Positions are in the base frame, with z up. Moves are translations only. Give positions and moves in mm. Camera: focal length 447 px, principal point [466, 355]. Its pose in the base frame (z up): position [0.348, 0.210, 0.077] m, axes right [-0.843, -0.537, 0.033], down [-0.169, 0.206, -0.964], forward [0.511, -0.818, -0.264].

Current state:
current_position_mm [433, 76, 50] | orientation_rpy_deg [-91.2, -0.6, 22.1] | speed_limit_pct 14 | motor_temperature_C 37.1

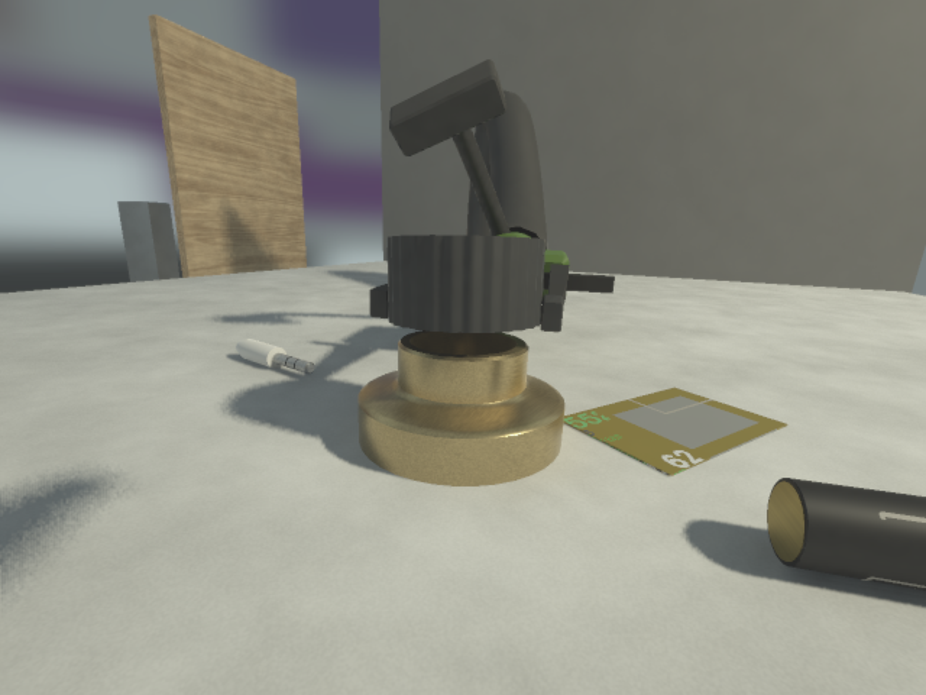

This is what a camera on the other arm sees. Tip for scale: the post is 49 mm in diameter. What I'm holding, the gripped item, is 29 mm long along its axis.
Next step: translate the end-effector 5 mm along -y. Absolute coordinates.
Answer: [433, 71, 50]
